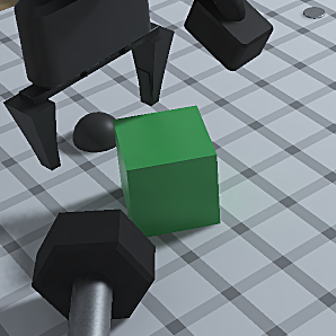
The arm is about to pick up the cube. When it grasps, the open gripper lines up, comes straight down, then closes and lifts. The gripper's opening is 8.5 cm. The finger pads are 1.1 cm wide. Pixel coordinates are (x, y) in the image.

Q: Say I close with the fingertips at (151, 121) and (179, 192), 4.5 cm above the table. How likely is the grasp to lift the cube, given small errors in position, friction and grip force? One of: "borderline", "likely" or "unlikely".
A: likely
